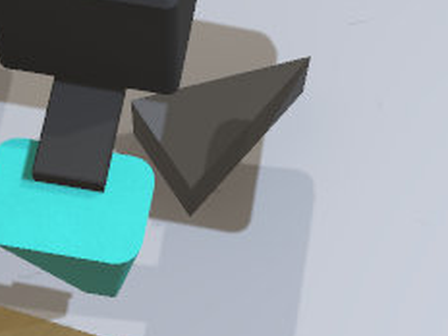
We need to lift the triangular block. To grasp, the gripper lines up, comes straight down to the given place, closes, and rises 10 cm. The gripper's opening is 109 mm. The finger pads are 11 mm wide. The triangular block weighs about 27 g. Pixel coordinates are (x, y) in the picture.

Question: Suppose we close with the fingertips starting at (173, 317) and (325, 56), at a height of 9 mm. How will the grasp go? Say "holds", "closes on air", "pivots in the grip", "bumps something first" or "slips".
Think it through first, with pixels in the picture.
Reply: Way in: clear.
The fingers overlap it by 18 mm from their tips.
Width at the pads: 16 mm
Once gripped, the pads press on it about 15° from head-on.
Weight: about 27 g
Center of mass: (210, 130), 32 mm horizontally from the middle of where it's gripped
The pads can hold that.
Answer: holds
